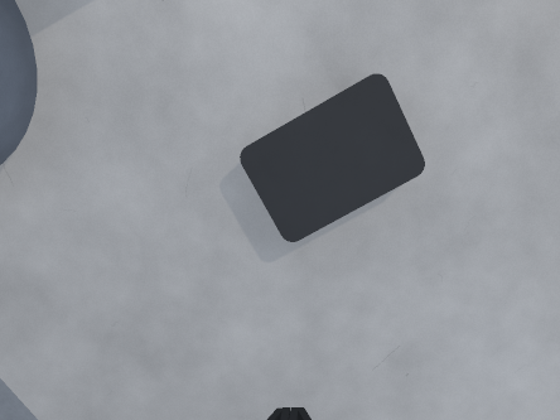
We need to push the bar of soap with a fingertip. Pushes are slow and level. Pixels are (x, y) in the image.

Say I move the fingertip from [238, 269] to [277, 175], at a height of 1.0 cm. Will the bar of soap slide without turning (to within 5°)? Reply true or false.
false
